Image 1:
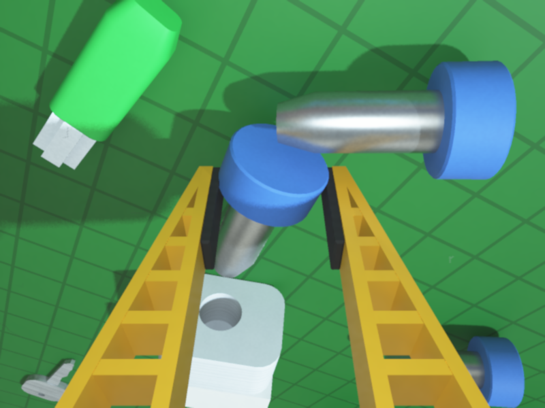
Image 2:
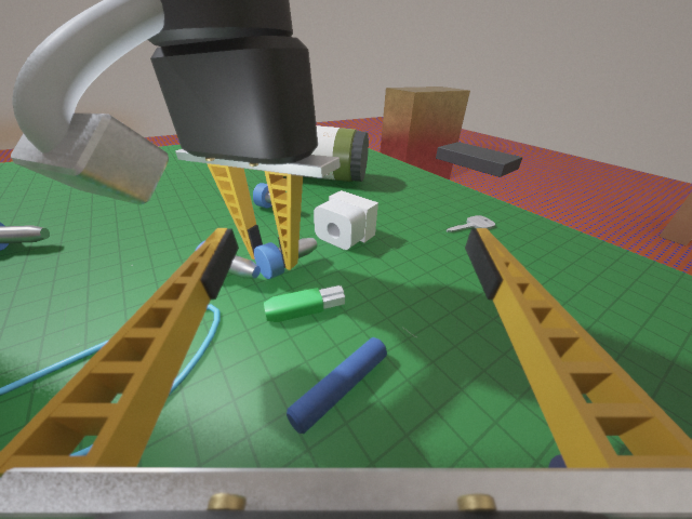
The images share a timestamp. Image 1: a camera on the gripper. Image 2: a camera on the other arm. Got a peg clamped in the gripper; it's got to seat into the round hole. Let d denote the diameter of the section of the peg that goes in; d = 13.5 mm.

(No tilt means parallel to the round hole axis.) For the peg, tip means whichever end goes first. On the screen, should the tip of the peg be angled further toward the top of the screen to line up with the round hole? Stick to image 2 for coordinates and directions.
Yes
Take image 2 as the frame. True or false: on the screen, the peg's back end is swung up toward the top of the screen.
True
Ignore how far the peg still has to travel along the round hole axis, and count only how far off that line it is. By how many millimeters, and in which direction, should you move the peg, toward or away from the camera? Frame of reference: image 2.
0.7 mm toward the camera
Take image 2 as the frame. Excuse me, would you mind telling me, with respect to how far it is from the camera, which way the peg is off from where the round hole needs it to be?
Too far from the camera
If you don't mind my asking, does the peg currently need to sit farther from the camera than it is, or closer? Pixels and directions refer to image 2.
closer
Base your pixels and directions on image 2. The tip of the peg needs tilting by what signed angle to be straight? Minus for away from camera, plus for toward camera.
-8°
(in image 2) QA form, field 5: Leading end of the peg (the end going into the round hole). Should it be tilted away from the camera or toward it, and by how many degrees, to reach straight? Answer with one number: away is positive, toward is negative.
8°
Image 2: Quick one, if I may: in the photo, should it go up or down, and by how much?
Up, 0.6 mm
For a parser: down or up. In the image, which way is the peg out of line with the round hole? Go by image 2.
down
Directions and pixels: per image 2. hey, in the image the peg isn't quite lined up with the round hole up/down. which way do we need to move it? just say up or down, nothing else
up
